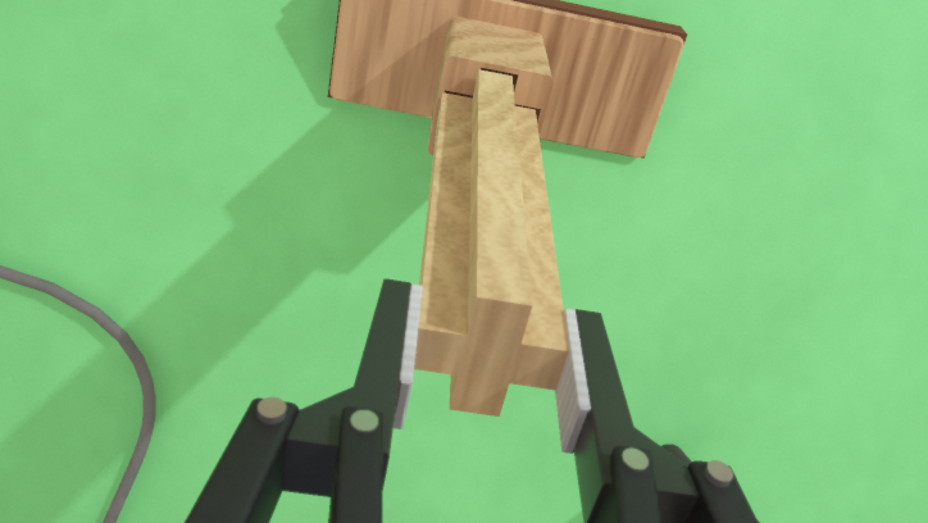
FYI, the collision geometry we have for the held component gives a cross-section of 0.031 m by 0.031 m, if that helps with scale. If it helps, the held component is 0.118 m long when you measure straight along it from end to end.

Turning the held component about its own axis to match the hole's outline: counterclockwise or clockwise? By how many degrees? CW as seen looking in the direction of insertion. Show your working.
Across its tip, its midline runs from (439, 107) to (531, 124)
Matched to the hole, that would run from (439, 107) to (531, 125)
So it's rolled about 1° counterclockwise
=> Clockwise, 1°
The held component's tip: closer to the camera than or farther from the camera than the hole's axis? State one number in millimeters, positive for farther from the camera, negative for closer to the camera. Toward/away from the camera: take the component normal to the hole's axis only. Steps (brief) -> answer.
Tip at (485, 116), hole at (489, 117)
Gap along the axis ≈ 0.8 mm
Pushed straight in, it lands at (485, 115)
Its miss has a component of 1.7 px closer to the camera
Scale that way ≈ 2.81 px/mm
Offset = 1.7 / 2.81 = 0.6 mm
=> -0.6
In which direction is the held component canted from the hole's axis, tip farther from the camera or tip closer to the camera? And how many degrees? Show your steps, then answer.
If it were straight, the held component would be seen about 22° from end-on
It's seen about 25° from end-on
Its rear end leans 25 - 22 = 3° farther from the camera, so its tip points closer to the camera
=> Closer, 3°
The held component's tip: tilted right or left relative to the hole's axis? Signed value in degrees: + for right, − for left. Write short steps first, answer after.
Tip at (485, 116)
50 mm back along its center line: (486, 192)
If it were straight, that would be at (487, 185)
The difference has a component of 1.3 px left
At about 3.61 px/mm, that's 1.3 / 3.61 = 0.4 mm
Its rear end leans asin(0.4 / 50) = 0° that way
=> 0
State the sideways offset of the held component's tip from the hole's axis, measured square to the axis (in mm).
1.2 mm
